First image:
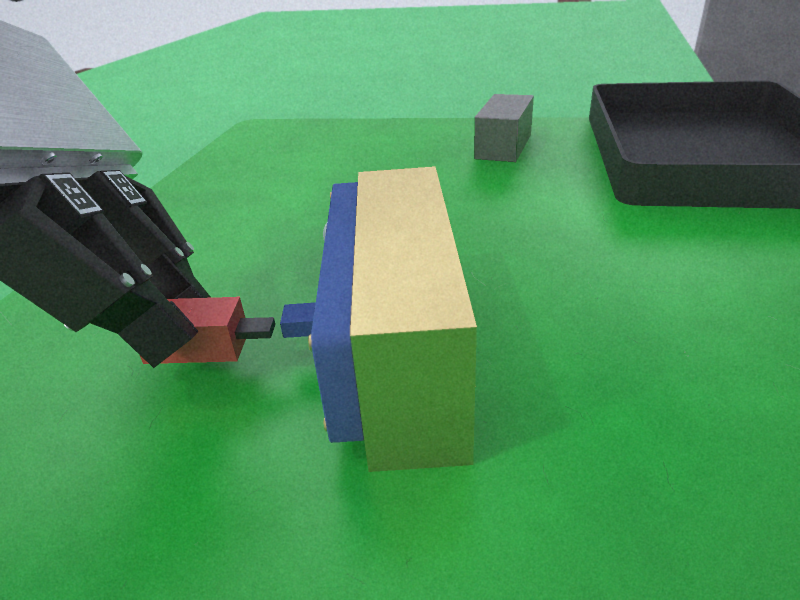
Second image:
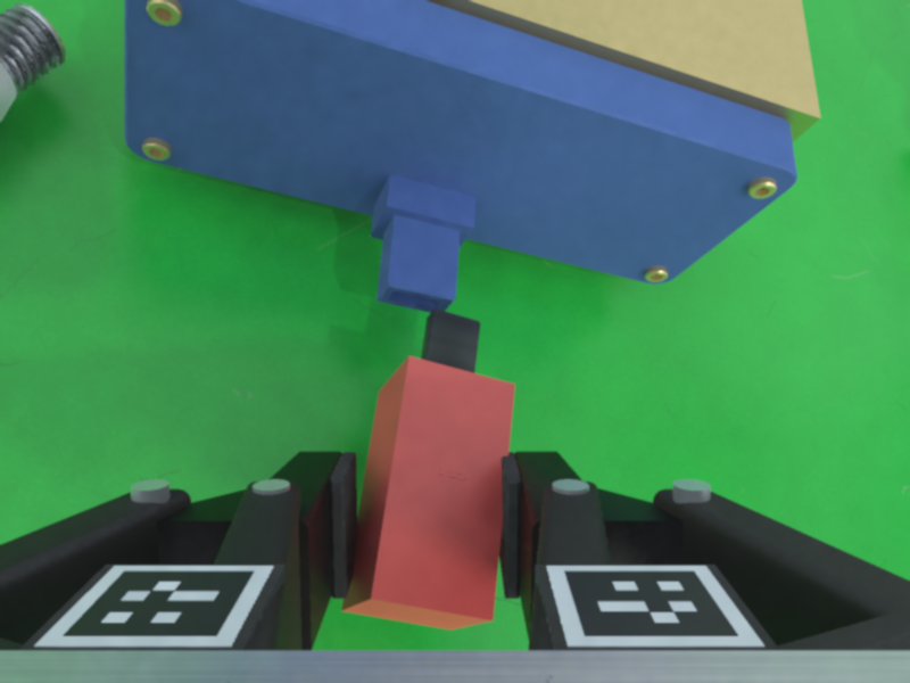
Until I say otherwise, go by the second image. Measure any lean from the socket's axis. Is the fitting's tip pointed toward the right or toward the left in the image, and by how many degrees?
Toward the right, 4°

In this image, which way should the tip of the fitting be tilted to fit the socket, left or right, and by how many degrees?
Left, 4 degrees

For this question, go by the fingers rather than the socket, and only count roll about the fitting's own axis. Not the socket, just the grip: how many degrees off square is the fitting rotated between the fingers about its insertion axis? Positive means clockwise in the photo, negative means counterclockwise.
21°

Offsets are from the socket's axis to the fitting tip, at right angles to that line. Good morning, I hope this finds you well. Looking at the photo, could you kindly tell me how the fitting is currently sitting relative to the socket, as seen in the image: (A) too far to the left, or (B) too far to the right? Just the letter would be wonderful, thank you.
B

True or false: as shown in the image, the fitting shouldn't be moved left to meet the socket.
False
